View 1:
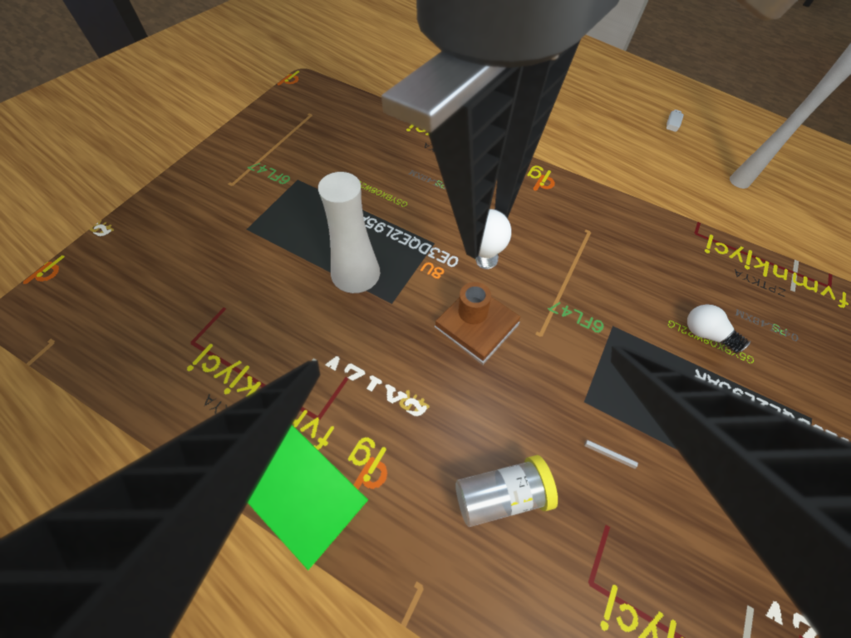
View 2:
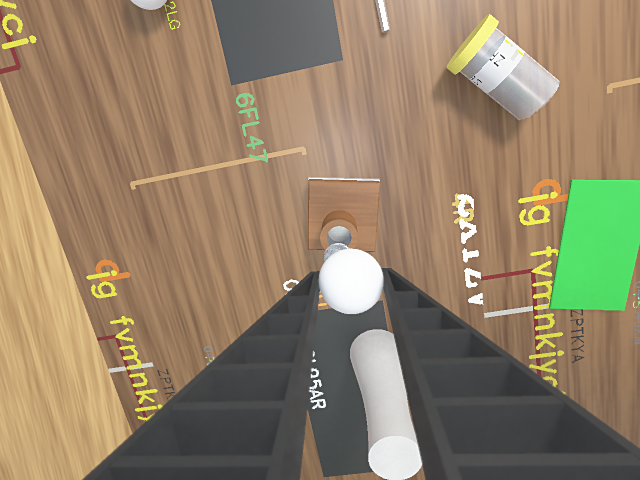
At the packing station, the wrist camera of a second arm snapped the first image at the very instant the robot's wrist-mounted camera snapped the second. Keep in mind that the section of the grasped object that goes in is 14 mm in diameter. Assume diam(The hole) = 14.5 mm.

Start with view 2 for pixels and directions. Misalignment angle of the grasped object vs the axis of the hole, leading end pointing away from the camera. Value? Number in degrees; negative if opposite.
1.9

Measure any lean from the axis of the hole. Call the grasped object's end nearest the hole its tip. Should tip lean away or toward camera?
toward

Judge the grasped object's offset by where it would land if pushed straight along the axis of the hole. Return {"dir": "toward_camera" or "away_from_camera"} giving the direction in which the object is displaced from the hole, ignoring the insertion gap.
{"dir": "toward_camera"}

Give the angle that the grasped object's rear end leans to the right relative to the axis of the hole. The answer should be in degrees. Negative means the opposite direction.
10.8

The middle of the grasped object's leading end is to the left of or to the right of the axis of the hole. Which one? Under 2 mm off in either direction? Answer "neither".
neither
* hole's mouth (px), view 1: (475, 294)
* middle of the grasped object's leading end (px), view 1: (486, 260)
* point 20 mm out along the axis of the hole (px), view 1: (478, 277)
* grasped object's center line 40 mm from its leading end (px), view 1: (488, 222)
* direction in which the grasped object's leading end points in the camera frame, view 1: [0.12, 0.38, 0.92]
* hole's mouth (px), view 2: (339, 237)
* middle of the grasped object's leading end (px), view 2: (337, 256)
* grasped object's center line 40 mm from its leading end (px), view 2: (356, 291)
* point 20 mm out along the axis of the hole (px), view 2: (338, 249)
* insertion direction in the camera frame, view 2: [0.06, -0.32, 0.95]
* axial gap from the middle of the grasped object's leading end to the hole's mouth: 40.8 mm
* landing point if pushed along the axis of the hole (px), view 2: (338, 231)
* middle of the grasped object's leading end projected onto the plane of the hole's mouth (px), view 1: (480, 297)

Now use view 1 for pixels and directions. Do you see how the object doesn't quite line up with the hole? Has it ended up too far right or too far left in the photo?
It's ended up too far right.

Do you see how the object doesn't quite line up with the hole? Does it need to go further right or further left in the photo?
It needs to go further left.

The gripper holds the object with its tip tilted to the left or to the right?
The tip is tilted to the right.

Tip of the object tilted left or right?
Right

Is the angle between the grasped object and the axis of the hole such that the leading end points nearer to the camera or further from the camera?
further

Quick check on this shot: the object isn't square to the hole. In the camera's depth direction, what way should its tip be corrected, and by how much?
Toward the camera, 10.3°
